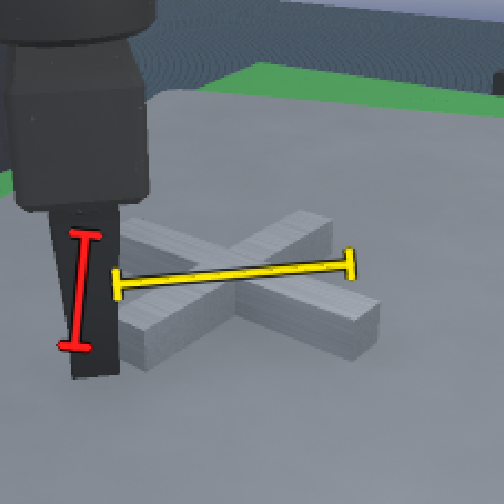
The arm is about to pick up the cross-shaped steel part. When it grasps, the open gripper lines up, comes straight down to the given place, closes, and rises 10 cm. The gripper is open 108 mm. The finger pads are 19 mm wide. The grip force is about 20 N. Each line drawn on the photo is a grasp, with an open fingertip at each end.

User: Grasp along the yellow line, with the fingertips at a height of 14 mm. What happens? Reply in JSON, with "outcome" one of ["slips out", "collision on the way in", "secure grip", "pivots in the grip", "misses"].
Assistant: {"outcome": "secure grip"}
